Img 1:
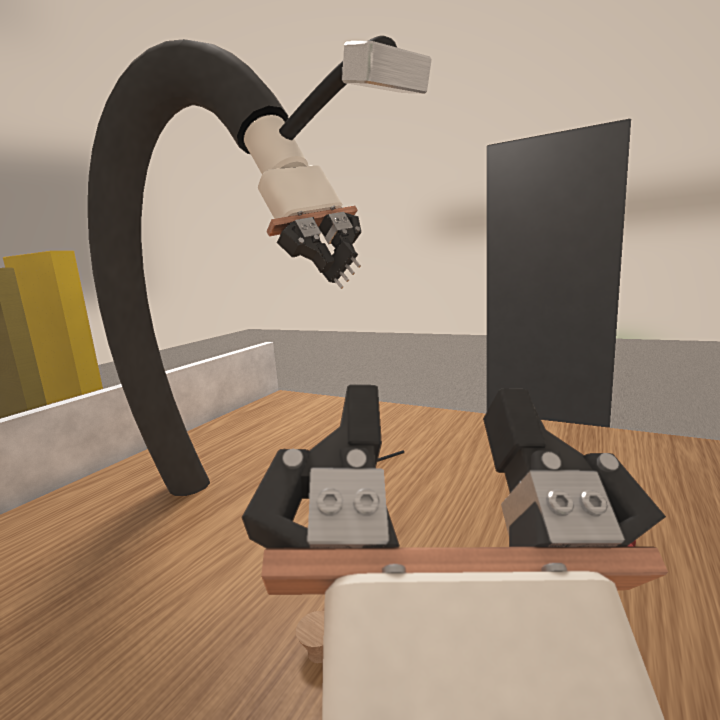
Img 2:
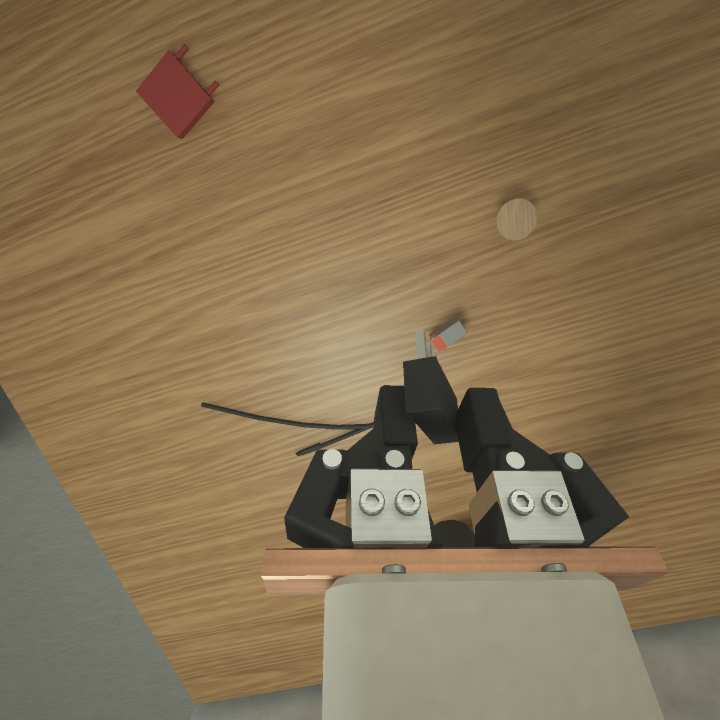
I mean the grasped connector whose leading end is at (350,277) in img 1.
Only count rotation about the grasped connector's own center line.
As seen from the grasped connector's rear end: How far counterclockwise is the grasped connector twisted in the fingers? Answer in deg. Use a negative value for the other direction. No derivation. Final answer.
26
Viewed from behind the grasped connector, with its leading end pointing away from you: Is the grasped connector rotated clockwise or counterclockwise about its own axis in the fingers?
counterclockwise
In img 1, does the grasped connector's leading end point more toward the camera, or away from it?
toward
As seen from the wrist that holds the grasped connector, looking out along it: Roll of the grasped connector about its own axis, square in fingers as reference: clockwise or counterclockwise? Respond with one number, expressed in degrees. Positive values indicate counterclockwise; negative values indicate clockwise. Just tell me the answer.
26
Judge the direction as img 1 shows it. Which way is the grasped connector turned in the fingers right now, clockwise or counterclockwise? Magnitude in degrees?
clockwise, 26°
